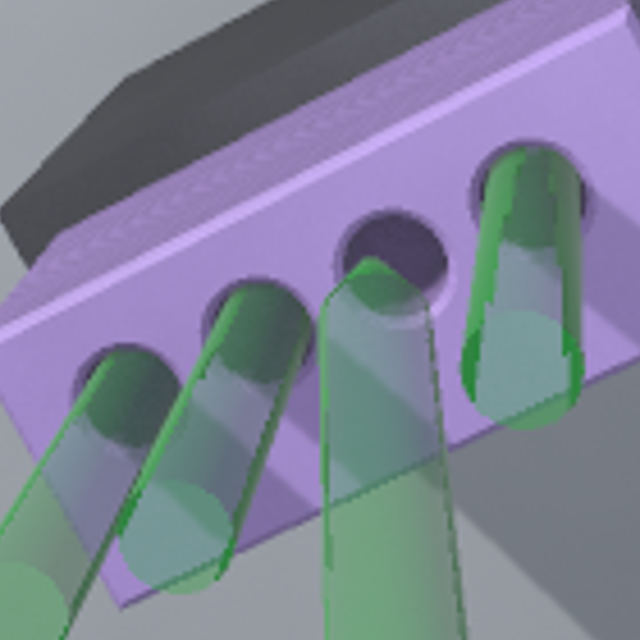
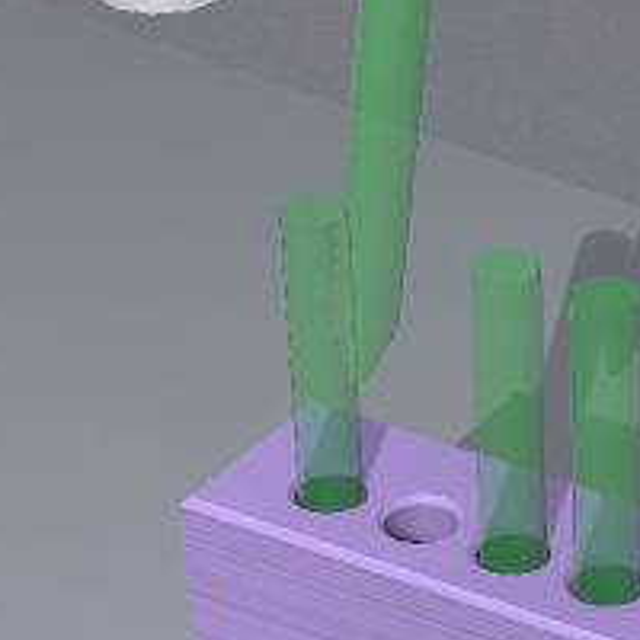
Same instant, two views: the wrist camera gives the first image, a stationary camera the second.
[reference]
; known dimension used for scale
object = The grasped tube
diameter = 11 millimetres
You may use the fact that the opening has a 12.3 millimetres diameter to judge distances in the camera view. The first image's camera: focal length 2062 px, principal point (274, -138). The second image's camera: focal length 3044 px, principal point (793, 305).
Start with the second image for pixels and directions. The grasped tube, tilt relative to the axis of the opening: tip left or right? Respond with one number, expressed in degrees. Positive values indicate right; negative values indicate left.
-8

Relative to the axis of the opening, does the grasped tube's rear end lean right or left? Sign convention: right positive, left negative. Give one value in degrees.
8

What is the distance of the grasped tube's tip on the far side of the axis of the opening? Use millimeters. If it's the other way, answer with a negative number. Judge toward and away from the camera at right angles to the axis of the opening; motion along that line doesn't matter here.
-4

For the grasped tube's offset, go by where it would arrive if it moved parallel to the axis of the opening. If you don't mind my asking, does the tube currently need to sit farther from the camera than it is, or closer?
farther

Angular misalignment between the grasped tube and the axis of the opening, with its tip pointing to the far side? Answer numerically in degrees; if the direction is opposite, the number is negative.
-12
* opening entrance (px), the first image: (394, 269)
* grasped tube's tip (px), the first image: (371, 269)
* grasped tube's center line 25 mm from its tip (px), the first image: (381, 413)
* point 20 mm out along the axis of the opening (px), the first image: (379, 328)
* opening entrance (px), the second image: (420, 518)
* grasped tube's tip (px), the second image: (359, 380)
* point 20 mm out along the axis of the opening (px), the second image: (416, 416)
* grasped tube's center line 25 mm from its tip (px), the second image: (373, 231)
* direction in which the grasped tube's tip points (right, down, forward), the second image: [-0.13, 0.95, 0.29]
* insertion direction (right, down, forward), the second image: [-0.02, 0.87, 0.50]
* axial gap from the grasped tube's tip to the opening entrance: 30 mm
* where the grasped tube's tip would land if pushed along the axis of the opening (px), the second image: (367, 535)
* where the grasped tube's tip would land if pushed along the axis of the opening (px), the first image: (395, 187)
